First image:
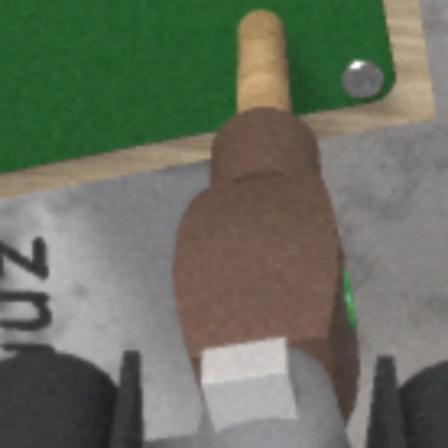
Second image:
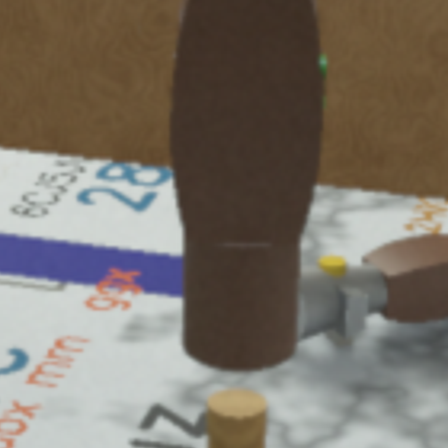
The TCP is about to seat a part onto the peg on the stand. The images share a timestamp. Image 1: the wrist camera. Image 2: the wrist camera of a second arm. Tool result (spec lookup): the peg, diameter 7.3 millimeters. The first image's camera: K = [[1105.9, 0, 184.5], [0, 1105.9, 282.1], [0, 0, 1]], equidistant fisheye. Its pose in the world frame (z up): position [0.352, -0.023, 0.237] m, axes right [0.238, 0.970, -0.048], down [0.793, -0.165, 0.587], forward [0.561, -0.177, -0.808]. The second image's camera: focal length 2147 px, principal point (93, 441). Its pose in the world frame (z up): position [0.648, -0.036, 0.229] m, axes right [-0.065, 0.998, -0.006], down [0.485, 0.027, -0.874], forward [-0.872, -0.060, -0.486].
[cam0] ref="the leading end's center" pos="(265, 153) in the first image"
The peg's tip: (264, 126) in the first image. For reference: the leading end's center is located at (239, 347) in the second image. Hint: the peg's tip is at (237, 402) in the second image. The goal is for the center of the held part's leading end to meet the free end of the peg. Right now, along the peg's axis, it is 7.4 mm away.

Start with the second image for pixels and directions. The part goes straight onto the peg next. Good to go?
Yes. It's lined up and straight, so slide it straight on.
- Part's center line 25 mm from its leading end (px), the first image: (268, 267)
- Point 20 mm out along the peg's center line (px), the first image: (266, 206)
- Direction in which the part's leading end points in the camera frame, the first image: [0.05, -0.59, 0.81]
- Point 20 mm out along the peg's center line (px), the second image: (241, 250)
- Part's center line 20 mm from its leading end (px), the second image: (243, 190)
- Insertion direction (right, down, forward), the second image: [0.01, 0.87, 0.49]
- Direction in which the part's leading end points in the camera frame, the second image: [0.01, 0.87, 0.49]
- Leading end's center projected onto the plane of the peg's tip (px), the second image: (237, 402)
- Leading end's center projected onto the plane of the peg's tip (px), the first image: (264, 126)
